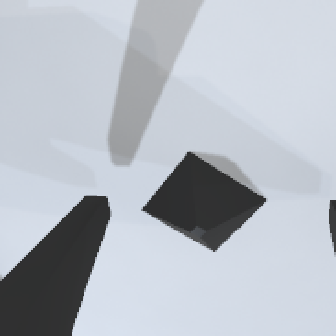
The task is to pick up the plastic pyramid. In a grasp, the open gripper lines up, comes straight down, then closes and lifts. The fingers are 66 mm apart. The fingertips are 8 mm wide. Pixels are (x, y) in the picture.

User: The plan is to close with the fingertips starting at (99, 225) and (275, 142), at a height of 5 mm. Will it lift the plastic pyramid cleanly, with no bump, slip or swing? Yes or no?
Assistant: No
